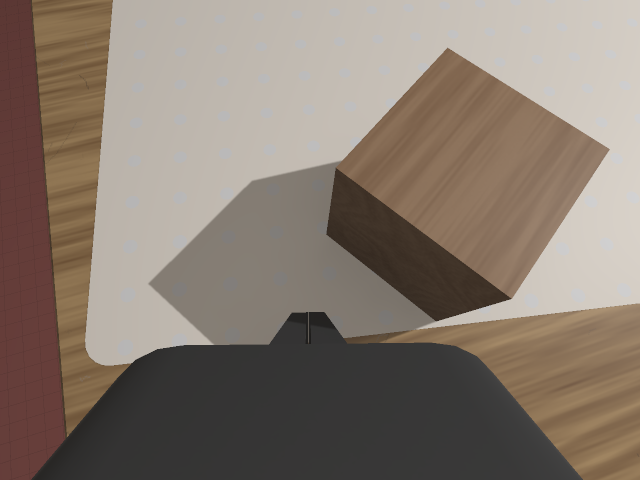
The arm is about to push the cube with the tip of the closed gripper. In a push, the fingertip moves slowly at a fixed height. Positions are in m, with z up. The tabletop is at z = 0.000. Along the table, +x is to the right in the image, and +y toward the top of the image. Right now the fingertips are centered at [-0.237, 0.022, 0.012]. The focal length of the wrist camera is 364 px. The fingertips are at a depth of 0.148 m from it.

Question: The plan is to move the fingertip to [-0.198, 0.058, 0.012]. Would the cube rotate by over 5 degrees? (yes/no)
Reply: no

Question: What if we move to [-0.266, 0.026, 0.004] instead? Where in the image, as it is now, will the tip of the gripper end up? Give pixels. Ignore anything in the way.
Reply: [240, 316]
